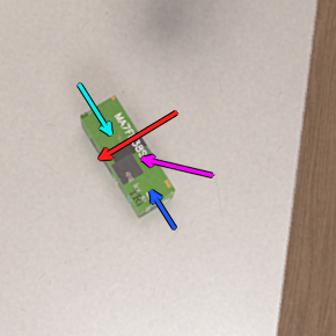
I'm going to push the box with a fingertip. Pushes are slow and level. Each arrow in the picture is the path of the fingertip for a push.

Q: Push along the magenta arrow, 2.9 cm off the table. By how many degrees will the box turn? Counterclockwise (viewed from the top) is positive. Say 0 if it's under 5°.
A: -17
